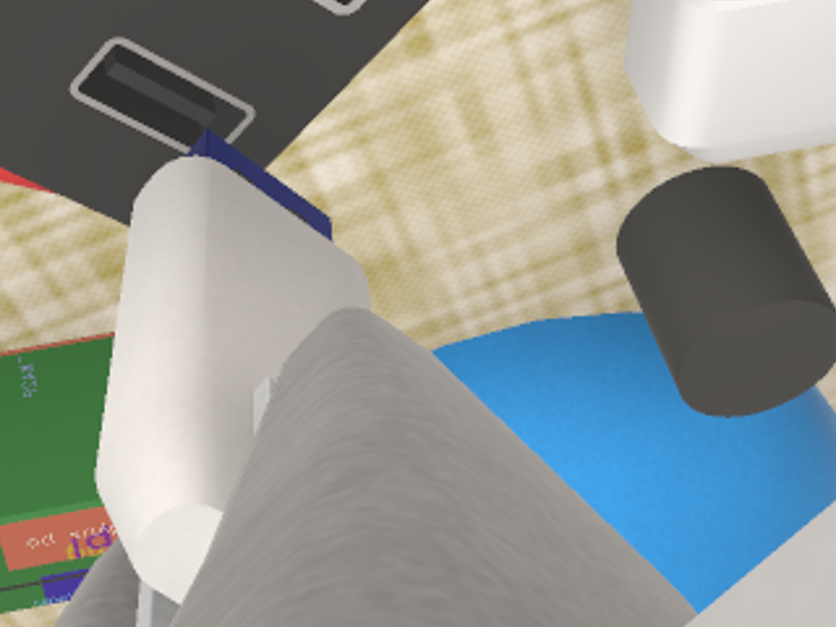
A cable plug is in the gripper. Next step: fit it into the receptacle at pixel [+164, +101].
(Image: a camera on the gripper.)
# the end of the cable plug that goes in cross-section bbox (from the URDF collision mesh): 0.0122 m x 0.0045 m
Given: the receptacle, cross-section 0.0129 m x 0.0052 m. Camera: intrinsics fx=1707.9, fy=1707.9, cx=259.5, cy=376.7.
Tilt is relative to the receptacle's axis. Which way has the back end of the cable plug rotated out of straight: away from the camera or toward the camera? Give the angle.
Toward the camera, 18.7°
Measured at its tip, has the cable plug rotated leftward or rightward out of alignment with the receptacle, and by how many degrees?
Rightward, 7.2°
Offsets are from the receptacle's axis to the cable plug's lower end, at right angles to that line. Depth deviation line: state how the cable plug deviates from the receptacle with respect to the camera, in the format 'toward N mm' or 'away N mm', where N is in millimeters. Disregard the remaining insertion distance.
away 7 mm
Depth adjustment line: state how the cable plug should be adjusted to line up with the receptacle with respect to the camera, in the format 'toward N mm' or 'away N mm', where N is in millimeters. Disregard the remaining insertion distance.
toward 7 mm
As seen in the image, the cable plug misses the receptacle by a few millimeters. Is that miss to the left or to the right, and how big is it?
To the right, 5 mm
